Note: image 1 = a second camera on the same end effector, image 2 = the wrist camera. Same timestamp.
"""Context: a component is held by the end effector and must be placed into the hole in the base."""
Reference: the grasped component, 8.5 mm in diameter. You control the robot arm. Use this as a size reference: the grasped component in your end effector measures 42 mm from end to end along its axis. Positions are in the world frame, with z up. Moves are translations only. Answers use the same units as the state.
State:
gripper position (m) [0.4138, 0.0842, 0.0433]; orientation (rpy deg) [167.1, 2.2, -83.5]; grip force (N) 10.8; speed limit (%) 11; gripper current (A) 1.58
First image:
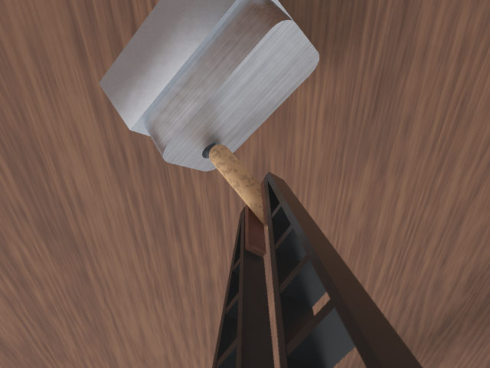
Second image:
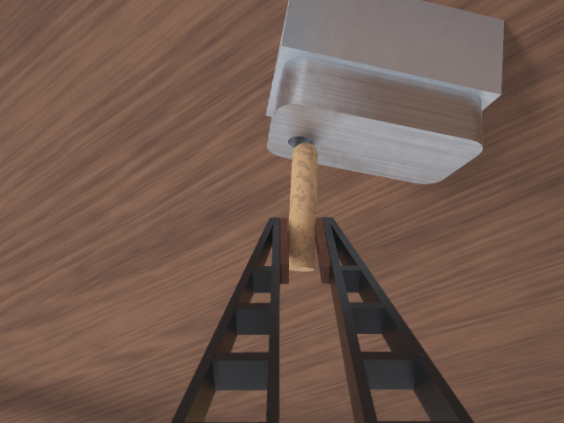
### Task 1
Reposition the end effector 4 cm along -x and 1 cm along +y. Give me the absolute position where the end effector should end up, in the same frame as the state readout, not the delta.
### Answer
[0.3738, 0.0942, 0.0433]
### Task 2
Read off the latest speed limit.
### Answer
11%
